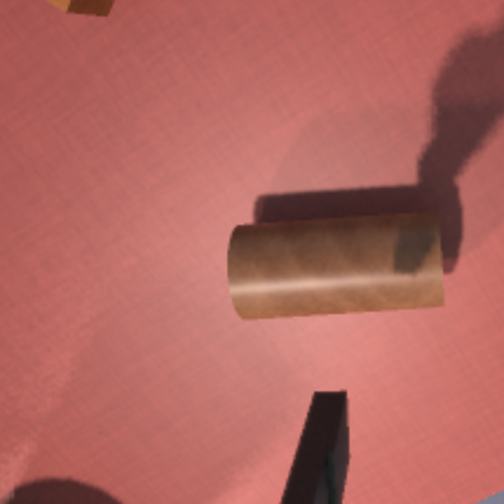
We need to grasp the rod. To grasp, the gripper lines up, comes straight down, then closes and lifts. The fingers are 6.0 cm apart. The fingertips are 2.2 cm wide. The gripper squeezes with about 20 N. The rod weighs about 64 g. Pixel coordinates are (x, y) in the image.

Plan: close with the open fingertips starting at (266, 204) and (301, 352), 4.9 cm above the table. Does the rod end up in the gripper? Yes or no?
No
